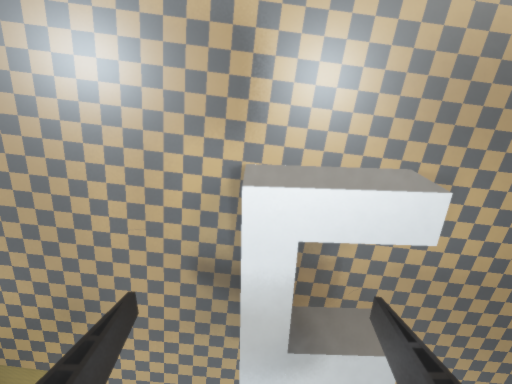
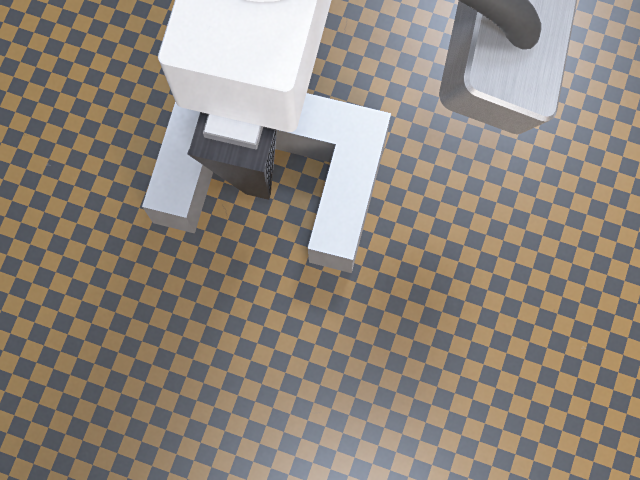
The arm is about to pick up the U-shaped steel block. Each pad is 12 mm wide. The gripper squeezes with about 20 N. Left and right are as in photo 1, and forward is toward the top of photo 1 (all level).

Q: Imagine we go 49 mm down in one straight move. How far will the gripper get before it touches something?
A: About 34 mm
